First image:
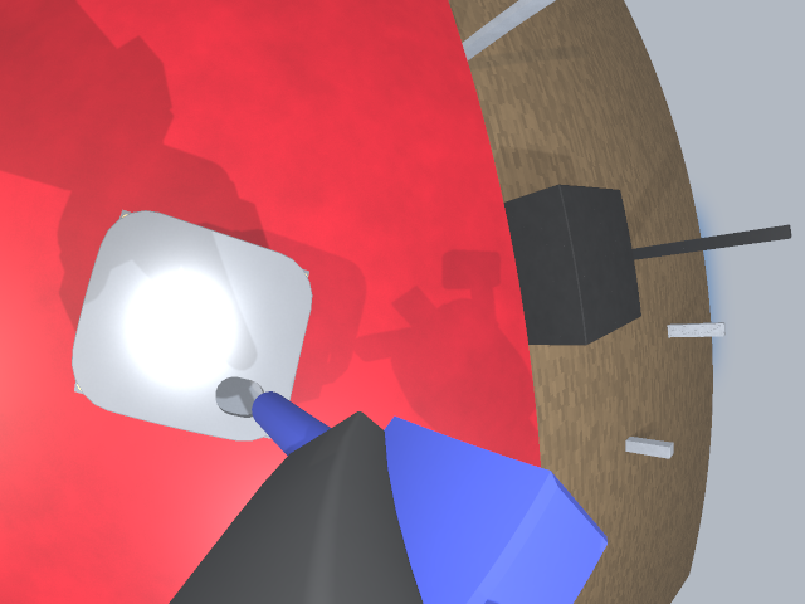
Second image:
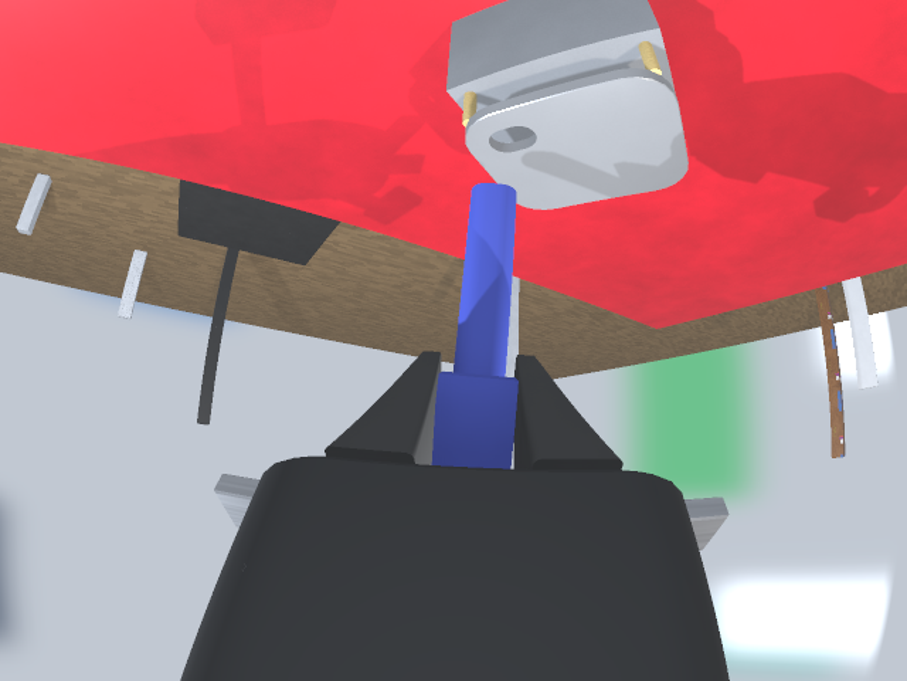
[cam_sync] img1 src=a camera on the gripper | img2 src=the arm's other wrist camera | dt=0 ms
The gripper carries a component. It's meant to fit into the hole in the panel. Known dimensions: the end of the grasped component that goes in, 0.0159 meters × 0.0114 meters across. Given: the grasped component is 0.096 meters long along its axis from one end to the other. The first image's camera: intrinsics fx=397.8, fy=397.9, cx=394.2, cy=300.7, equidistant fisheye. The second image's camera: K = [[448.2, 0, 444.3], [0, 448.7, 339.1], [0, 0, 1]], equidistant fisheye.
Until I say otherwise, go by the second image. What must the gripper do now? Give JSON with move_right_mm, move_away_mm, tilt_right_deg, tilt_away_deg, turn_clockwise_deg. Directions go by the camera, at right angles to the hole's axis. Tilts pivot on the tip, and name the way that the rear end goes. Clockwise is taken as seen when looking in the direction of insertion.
{"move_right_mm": 6.9, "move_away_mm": -3.2, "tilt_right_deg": 3, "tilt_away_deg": 0, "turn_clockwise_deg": -28}
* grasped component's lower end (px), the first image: (275, 414)
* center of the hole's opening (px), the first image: (240, 397)
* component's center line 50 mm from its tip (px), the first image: (347, 473)
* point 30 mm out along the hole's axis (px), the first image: (256, 415)
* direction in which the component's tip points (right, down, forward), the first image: [-0.54, 0.02, 0.84]
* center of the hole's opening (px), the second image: (512, 139)
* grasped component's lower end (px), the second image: (494, 192)
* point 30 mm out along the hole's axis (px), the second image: (514, 207)
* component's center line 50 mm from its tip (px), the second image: (483, 328)
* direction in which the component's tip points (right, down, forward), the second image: [0.11, -0.96, 0.25]
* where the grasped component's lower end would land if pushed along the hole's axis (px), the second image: (494, 145)
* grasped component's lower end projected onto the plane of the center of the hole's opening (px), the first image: (261, 401)
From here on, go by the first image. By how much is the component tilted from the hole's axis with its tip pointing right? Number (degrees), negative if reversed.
-2
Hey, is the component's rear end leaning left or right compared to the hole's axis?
right
